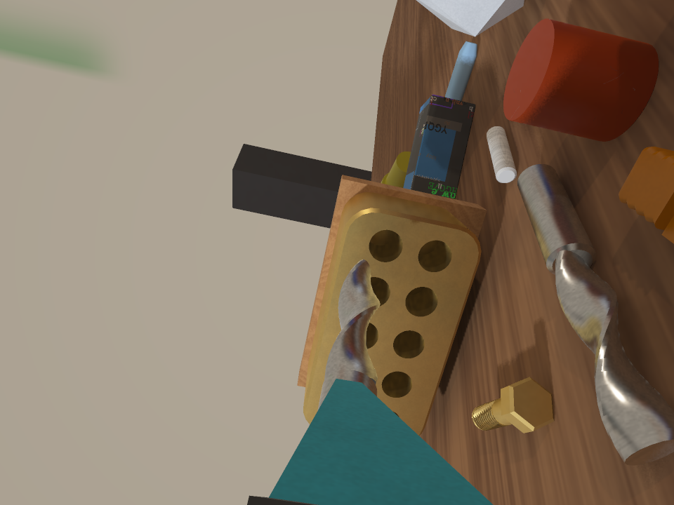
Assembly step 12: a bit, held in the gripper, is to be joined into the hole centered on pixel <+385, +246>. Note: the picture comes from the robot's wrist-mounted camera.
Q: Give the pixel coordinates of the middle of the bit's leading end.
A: (362, 276)

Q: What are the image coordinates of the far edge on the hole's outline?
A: (389, 261)

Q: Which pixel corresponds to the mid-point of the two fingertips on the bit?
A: (337, 434)

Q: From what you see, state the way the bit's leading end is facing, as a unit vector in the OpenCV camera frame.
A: [0.11, -0.45, 0.89]

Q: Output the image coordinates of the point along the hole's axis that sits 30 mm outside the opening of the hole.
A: (396, 274)

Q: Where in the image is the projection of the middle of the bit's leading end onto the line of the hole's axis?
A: (394, 269)

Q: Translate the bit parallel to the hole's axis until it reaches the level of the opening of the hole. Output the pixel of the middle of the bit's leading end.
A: (358, 251)

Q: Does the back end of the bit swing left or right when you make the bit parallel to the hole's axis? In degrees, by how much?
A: 8 degrees right

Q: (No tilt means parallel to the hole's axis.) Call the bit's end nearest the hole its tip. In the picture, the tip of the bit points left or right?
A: right

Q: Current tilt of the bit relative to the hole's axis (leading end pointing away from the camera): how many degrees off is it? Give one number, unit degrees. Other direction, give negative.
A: -8

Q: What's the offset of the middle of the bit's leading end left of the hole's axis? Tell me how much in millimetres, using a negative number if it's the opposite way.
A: 10
